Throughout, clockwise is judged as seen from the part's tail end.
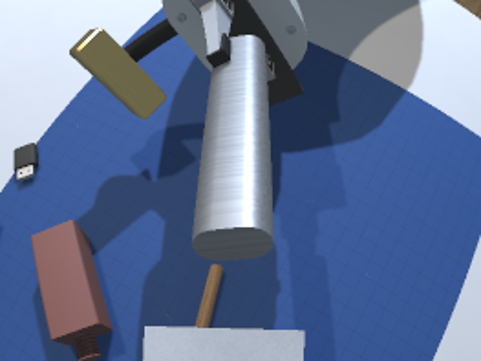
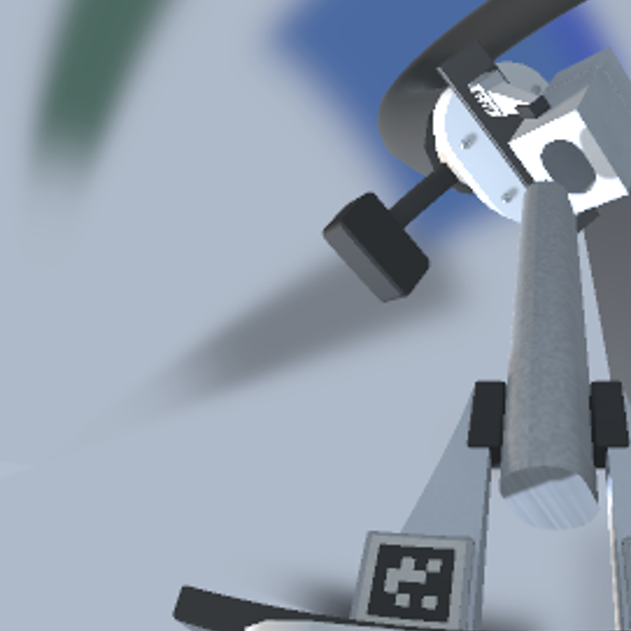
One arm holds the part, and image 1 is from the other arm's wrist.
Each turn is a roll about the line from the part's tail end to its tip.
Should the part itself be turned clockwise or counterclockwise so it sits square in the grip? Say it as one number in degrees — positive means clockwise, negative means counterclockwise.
19
